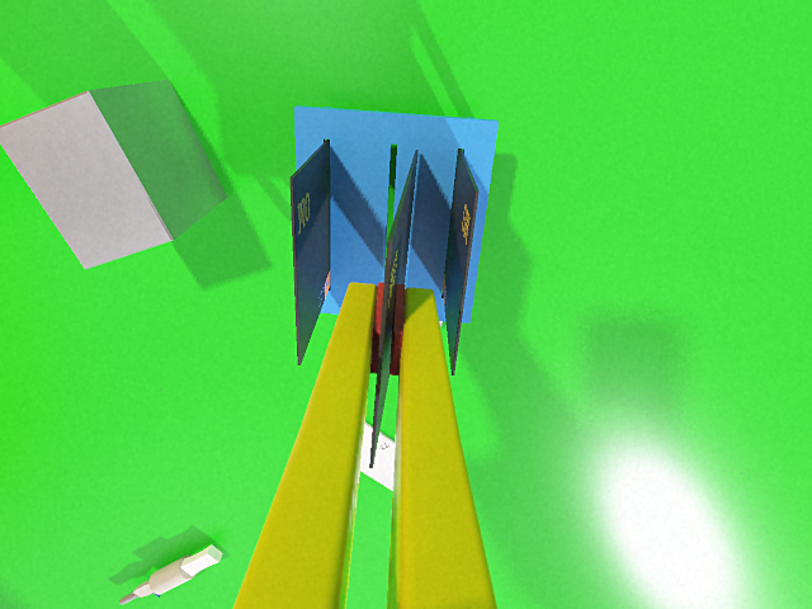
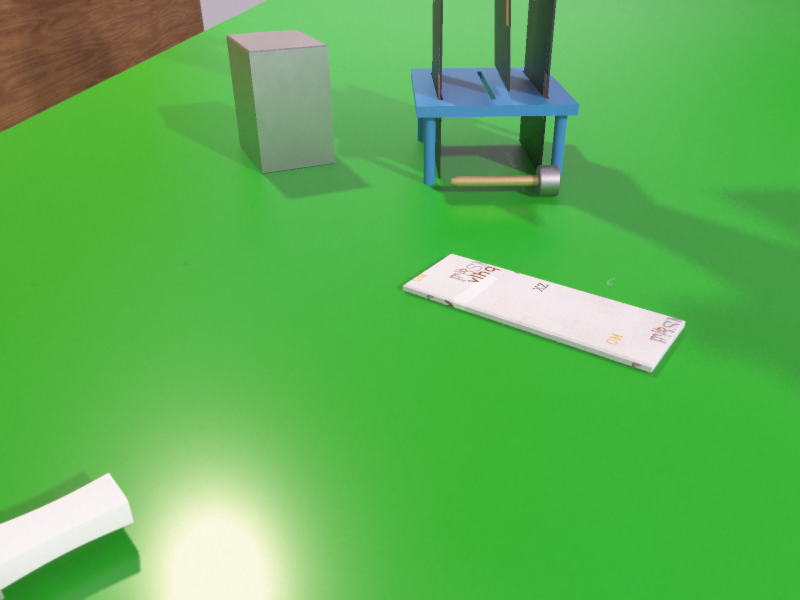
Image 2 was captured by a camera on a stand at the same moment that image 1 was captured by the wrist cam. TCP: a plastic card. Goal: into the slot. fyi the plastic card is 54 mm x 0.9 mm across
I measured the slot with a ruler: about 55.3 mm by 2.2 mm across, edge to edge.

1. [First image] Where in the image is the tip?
(409, 228)
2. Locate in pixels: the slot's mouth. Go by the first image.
(389, 224)
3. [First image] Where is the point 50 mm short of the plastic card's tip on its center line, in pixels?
(396, 290)
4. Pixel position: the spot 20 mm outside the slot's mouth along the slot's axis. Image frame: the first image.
(386, 244)
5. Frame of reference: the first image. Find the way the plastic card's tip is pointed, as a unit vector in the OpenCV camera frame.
[0.07, -0.46, 0.89]
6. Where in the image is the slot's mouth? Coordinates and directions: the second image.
(485, 84)
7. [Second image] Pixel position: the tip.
(501, 77)
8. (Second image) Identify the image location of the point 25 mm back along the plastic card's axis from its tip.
(501, 17)
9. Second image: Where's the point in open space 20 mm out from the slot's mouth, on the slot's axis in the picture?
(487, 37)
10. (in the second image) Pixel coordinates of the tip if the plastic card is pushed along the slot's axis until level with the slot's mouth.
(501, 84)
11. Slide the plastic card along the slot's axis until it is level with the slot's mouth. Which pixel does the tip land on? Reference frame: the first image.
(409, 225)
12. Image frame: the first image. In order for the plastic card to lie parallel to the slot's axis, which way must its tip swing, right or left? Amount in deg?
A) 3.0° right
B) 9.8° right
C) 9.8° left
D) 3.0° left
D
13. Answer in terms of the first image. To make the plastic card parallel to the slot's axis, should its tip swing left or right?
left
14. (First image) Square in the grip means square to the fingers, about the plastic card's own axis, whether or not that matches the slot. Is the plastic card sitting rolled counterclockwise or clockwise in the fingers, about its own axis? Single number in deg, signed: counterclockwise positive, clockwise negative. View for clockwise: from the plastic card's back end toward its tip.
0.0
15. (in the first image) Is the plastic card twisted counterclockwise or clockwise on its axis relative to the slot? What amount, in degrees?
clockwise, 1.6°
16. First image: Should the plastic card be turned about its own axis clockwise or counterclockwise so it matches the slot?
counterclockwise
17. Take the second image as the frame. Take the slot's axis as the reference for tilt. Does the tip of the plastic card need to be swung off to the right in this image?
No.
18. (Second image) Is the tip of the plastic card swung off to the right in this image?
Yes.
